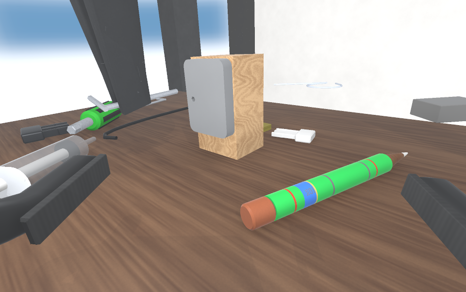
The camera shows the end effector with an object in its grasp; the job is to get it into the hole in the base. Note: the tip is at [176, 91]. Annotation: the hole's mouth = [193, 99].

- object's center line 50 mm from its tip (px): [114, 105]
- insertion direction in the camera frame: [0.66, -0.30, 0.69]
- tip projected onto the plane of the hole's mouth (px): [187, 89]

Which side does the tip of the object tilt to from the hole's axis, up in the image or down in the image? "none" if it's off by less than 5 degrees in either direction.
none

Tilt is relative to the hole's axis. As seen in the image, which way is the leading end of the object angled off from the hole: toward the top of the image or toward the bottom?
top

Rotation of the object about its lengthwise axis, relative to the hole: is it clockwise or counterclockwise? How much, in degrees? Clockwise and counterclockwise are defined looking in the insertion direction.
Hard to tell from this view: somewhere between 37.0 degrees clockwise and 44.0 degrees counterclockwise. I'd look again from closer, or from another side.

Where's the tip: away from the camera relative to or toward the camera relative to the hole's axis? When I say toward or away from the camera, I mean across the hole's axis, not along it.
away
